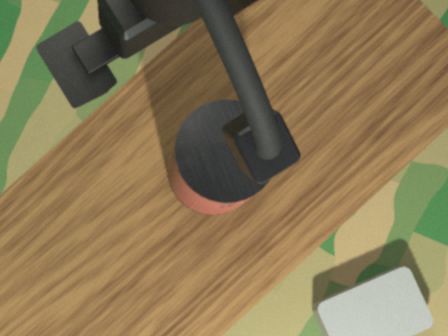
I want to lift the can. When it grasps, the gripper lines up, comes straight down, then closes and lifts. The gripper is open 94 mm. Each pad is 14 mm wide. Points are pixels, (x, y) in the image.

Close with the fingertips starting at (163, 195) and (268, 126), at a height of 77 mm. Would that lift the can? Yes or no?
Yes
